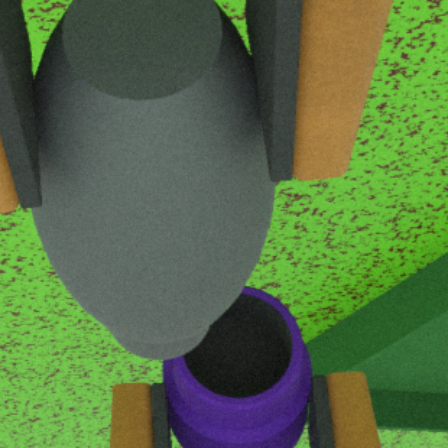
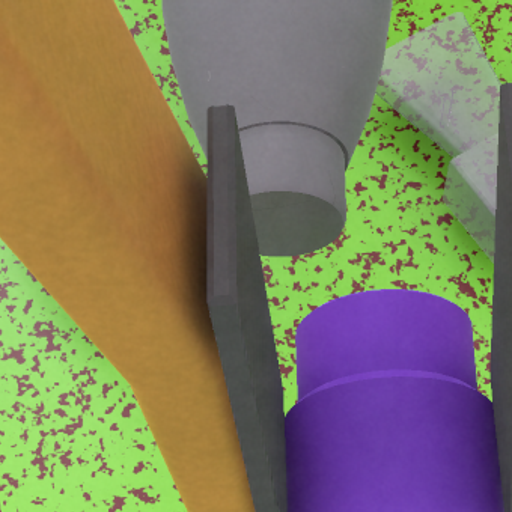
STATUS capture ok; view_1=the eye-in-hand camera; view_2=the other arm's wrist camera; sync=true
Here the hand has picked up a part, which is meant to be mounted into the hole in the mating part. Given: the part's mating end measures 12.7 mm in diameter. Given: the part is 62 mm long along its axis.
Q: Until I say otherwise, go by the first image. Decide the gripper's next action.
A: Move the part 9.1 mm right. Then slide it straight in.
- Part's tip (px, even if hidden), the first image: (158, 310)
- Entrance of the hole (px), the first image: (236, 344)
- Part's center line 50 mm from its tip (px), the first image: (146, 102)
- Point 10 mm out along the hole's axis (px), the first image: (237, 314)
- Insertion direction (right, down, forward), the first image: [0.11, 0.51, 0.85]
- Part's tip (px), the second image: (280, 225)
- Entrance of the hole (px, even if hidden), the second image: (383, 329)
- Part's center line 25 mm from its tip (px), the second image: (277, 12)
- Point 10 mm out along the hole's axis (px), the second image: (377, 235)
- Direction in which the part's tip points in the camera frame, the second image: [0.02, 0.91, -0.42]
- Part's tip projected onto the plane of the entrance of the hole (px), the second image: (283, 337)
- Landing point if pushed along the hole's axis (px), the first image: (162, 346)
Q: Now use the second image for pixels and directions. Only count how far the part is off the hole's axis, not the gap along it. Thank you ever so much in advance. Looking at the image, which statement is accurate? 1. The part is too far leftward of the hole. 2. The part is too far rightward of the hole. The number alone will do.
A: 1
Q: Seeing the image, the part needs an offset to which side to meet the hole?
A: The right
